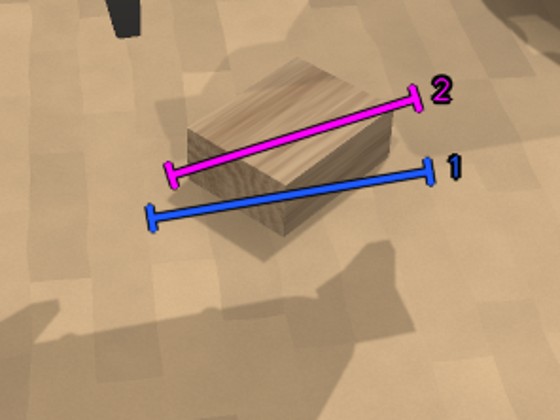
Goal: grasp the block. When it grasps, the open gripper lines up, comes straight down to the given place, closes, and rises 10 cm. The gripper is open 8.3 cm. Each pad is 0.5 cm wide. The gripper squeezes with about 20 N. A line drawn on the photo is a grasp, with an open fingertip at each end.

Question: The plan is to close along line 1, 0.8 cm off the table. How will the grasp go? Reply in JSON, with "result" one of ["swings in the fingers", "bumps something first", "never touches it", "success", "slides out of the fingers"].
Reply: {"result": "slides out of the fingers"}
